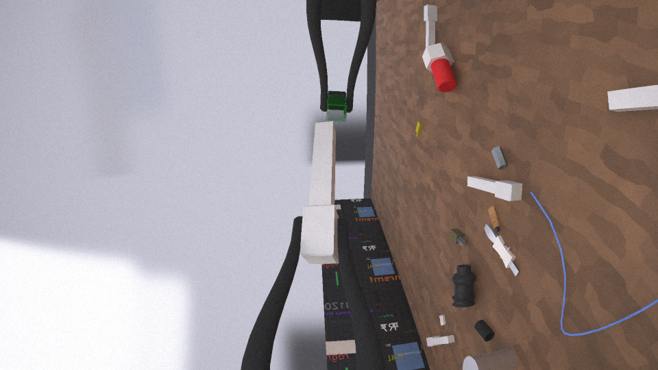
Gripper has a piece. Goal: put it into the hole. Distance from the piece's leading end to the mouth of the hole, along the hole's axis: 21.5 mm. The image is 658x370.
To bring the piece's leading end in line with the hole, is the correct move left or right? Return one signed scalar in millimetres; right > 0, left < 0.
8

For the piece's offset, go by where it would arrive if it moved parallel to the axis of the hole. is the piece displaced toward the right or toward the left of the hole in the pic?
toward the left

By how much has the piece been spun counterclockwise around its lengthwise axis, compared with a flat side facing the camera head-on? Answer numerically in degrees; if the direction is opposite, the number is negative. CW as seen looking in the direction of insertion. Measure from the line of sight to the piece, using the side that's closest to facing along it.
12

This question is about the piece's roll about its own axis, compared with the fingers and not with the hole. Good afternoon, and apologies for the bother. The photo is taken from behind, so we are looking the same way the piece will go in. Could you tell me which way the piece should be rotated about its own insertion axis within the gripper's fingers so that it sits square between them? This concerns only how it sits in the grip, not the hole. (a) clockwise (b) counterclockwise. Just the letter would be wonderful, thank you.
a

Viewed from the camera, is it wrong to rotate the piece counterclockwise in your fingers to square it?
Yes

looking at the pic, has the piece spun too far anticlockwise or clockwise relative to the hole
anticlockwise

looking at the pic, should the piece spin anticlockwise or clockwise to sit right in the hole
clockwise

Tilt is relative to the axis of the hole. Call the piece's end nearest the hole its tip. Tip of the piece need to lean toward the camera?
No

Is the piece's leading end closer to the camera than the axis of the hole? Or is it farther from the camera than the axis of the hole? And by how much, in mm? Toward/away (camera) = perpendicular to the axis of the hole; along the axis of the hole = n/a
Farther, 1 mm

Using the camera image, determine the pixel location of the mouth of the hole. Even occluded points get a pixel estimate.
[336, 113]

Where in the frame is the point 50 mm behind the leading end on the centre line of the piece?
[323, 187]

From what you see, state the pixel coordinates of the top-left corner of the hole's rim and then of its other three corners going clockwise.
[328, 105], [345, 106], [344, 120], [328, 120]

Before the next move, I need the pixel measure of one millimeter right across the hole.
1.3

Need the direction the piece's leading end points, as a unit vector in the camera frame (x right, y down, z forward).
[0.03, -0.85, 0.52]

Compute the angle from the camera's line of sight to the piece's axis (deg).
47°

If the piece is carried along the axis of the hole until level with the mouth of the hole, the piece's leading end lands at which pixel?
[326, 114]

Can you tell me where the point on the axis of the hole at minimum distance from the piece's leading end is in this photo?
[336, 126]

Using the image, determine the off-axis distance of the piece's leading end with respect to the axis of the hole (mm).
8 mm
